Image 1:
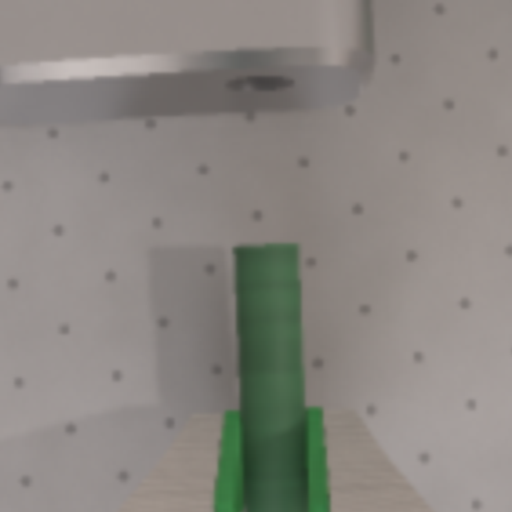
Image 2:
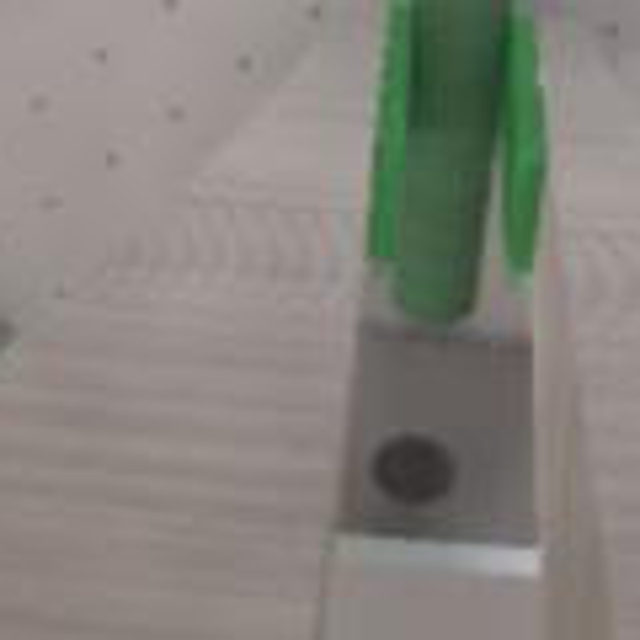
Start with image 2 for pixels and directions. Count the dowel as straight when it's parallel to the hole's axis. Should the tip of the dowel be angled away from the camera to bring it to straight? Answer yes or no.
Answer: yes
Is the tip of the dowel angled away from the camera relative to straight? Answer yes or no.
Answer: no
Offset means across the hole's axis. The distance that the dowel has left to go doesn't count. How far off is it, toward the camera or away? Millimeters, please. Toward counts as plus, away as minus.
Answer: -6.0 mm
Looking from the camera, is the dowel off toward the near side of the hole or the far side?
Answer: Far side
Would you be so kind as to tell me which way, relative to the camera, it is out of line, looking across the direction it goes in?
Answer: Away from the camera
